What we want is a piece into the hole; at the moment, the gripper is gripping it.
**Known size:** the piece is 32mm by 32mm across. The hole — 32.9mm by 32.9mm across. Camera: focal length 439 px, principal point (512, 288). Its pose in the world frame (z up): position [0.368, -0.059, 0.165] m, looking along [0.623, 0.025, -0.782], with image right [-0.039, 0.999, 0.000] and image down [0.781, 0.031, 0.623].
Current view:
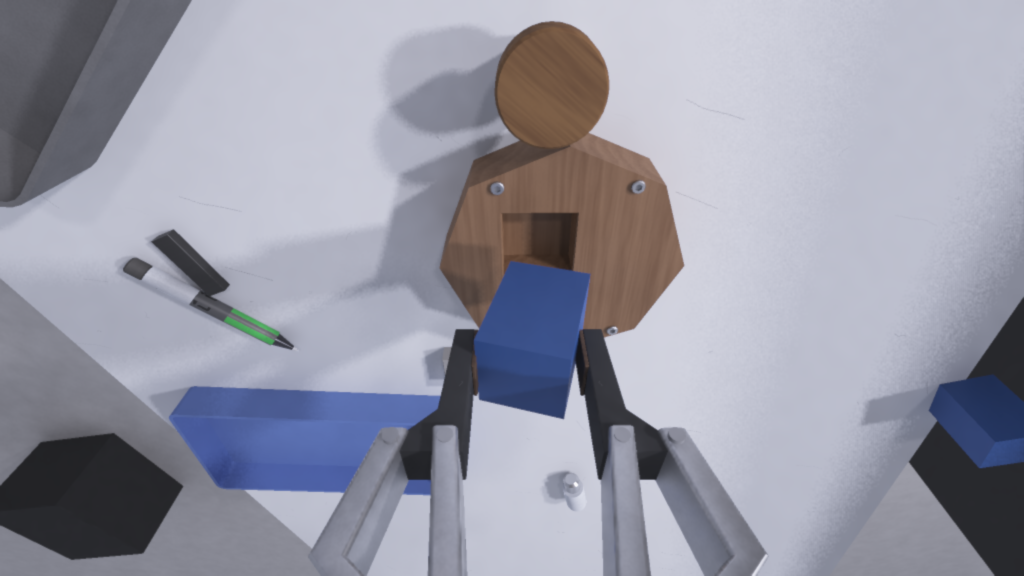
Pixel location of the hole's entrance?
(538, 245)
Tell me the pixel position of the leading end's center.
(547, 297)
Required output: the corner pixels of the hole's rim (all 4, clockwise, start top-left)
(501, 214), (577, 213), (572, 274), (503, 274)
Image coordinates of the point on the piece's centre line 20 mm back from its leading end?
(537, 330)
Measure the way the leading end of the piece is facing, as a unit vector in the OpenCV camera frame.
[0.26, -0.62, 0.74]
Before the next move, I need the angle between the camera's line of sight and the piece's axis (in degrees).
41.6°
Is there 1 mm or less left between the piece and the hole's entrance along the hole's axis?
no
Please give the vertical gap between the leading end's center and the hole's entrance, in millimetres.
27.6 mm
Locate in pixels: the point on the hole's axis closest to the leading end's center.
(541, 282)
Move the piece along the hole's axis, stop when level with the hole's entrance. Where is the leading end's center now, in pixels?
(544, 260)
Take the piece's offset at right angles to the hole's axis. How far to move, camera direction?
8.3 mm toward the camera.
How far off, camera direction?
8.3 mm too far from the camera.
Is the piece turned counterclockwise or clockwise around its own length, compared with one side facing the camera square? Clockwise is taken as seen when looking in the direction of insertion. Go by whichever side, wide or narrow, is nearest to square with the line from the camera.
counterclockwise
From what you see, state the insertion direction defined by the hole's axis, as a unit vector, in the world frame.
[0.00, 0.00, -1.00]
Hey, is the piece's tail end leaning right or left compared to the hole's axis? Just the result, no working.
left
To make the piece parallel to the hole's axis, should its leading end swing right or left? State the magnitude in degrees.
left, 15.3°
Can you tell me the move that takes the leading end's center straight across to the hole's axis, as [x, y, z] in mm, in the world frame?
[-7.9, -3.1, 0.0]
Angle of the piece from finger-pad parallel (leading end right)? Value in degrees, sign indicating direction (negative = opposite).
+15.2
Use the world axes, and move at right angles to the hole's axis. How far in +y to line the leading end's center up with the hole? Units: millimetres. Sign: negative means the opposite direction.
-3.1
